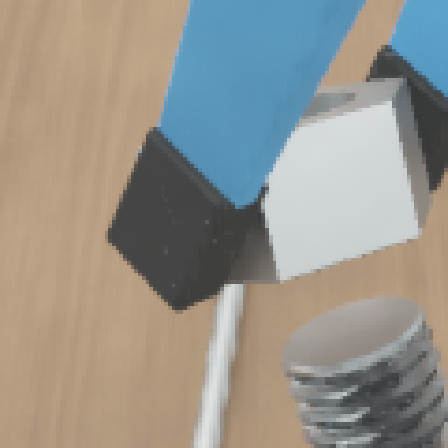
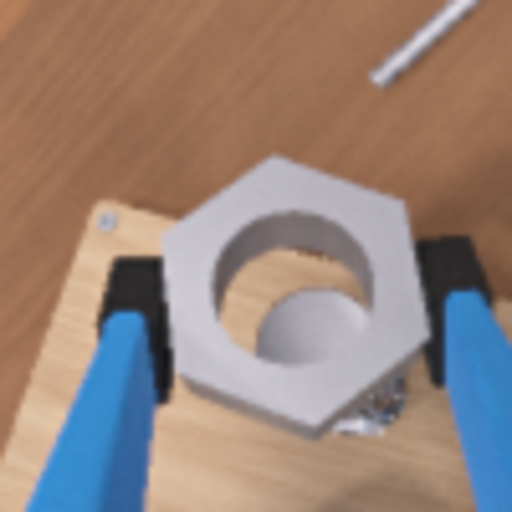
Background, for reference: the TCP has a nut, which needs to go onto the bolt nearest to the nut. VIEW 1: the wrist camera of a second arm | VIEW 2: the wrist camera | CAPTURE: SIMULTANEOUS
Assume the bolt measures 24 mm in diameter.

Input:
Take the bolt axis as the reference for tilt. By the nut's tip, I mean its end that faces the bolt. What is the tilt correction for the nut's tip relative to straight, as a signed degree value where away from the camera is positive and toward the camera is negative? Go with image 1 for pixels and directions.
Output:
+7°
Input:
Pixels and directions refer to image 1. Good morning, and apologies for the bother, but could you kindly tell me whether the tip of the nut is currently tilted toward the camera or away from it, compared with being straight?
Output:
Toward
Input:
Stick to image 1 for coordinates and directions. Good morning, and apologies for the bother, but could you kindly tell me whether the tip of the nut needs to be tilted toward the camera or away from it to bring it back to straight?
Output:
Away
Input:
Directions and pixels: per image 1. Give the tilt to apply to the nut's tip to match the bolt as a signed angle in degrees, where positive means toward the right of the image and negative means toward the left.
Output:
+5°
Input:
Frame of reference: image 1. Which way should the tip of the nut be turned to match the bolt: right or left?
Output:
Right
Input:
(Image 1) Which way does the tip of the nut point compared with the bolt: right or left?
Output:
Left
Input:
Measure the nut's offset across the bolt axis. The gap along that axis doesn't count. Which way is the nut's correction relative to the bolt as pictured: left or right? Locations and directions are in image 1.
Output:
Right
